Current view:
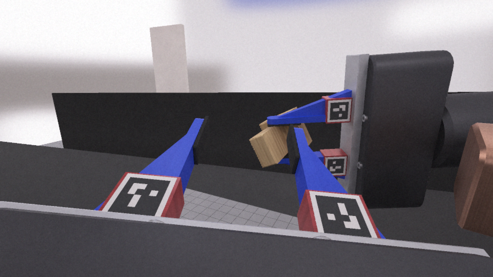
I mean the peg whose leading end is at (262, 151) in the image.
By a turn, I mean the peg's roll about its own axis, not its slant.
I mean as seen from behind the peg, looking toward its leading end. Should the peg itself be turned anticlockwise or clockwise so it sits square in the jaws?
Anticlockwise
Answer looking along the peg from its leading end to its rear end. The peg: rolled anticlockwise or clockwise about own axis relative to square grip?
Anticlockwise
